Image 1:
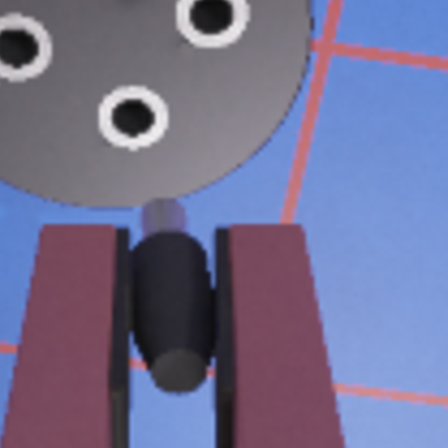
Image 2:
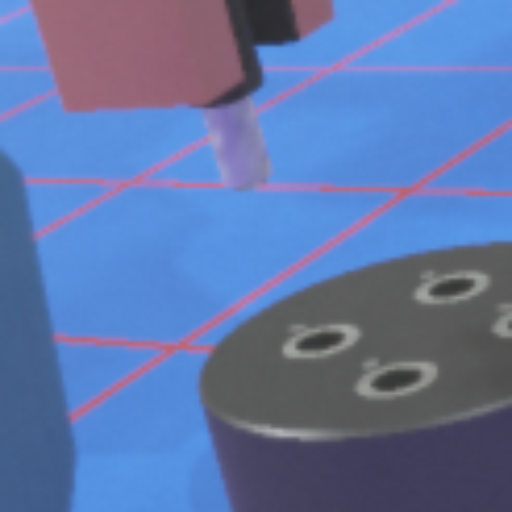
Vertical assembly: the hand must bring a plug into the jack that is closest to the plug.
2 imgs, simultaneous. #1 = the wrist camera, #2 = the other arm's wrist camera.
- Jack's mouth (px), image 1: (132, 117)
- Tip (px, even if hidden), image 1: (162, 213)
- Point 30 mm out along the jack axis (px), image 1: (127, 245)
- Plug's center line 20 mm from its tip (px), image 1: (172, 309)
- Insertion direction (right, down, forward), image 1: [0.00, -0.58, 0.81]
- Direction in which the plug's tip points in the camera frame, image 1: [-0.06, -0.58, 0.81]
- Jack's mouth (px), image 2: (321, 341)
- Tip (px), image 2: (250, 183)
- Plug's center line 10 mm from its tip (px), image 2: (225, 99)
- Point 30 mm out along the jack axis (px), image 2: (258, 93)
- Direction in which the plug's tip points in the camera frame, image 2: [0.17, 0.88, 0.44]
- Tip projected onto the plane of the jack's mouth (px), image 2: (294, 356)
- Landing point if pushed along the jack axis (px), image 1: (163, 126)

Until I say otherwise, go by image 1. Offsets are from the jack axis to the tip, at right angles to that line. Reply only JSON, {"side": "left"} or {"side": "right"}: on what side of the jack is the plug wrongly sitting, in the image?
{"side": "right"}

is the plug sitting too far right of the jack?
yes

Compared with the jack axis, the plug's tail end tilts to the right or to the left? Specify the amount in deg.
3.4° right

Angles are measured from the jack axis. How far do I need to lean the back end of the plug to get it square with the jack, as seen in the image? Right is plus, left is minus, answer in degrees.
-3.4°

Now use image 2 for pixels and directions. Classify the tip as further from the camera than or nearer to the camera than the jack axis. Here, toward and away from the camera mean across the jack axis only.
Nearer

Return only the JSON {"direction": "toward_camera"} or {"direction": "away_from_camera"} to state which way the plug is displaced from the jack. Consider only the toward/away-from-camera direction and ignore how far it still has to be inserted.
{"direction": "toward_camera"}
